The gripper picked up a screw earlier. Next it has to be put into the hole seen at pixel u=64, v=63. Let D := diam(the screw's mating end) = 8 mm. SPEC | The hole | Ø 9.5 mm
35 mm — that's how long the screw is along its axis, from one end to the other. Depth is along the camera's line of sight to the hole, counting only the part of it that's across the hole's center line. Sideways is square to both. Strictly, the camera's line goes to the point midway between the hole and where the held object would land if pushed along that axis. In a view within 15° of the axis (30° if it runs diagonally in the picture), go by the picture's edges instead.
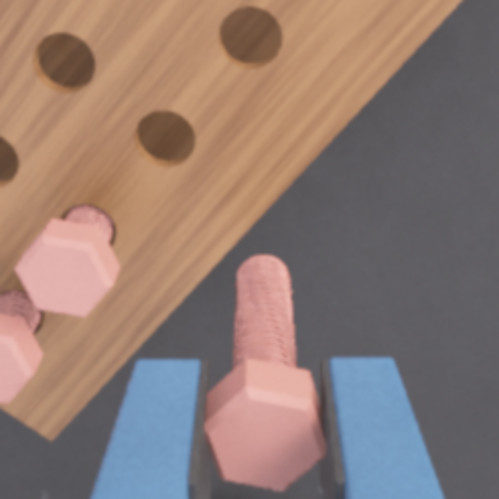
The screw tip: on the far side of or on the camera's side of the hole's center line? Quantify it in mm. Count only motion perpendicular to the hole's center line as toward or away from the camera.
18 mm to the far side

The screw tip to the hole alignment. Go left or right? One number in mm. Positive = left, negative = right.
39

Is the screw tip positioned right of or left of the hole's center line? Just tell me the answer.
Right

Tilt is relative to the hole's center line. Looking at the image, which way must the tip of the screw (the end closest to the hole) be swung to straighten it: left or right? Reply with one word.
right

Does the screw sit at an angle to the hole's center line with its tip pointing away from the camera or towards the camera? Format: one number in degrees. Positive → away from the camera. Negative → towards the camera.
2

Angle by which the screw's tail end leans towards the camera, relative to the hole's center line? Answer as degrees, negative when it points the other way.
2

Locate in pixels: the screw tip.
[263, 277]

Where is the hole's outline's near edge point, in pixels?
[73, 34]

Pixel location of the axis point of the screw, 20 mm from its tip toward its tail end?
[264, 360]

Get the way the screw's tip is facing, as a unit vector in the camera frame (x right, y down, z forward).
[0.00, -0.30, 0.95]

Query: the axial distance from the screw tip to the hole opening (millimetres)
9

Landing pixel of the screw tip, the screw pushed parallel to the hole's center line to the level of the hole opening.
[265, 247]
